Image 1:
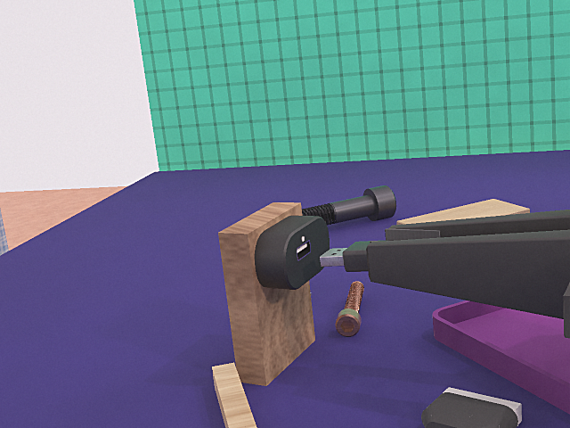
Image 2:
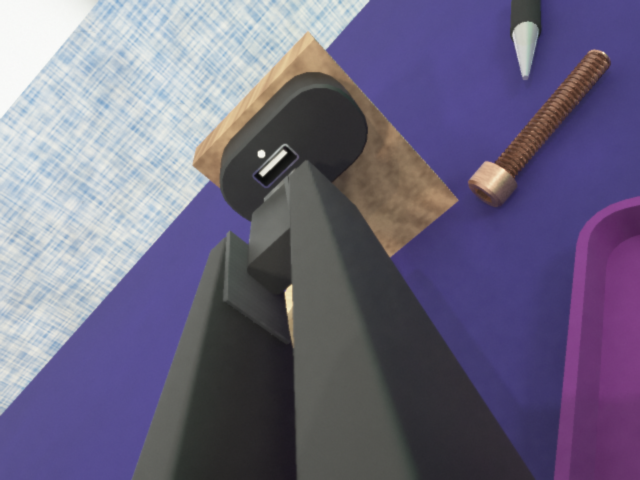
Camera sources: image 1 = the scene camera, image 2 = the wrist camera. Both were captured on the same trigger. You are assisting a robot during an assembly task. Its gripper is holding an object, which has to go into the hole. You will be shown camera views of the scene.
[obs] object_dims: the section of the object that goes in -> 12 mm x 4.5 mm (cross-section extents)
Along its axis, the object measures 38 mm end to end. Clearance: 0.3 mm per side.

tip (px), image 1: (325, 257)
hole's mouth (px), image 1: (303, 250)
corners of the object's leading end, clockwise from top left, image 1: (318, 257), (330, 248), (332, 258), (320, 266)
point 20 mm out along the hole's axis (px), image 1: (345, 252)
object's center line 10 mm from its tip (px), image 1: (346, 256)
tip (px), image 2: (285, 188)
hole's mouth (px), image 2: (275, 166)
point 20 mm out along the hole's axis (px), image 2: (280, 197)
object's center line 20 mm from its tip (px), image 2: (286, 220)
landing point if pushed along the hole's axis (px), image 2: (283, 172)
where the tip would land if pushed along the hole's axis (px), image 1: (304, 256)
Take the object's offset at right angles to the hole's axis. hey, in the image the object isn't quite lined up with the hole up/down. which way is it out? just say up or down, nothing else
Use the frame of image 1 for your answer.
down
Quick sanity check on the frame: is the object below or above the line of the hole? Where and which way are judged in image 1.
Below
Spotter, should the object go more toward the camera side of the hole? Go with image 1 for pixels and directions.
Yes
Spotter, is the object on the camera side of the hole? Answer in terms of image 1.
No
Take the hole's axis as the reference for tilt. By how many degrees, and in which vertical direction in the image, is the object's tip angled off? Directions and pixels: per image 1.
5° down
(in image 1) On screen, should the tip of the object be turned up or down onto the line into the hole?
up
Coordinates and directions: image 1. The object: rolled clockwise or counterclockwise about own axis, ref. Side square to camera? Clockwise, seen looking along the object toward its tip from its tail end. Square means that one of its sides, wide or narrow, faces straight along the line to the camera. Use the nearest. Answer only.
counterclockwise
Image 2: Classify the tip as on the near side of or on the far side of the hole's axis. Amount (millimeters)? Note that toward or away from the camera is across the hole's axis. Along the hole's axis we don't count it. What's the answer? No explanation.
2.2 mm to the far side
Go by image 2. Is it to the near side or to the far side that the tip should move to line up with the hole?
near side
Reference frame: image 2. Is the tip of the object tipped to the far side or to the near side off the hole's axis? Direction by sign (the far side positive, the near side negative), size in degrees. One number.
4
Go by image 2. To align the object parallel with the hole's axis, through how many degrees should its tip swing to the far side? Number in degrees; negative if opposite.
-4
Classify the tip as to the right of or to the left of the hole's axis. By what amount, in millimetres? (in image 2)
1.7 mm right
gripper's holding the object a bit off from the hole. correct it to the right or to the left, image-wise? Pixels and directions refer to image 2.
to the left
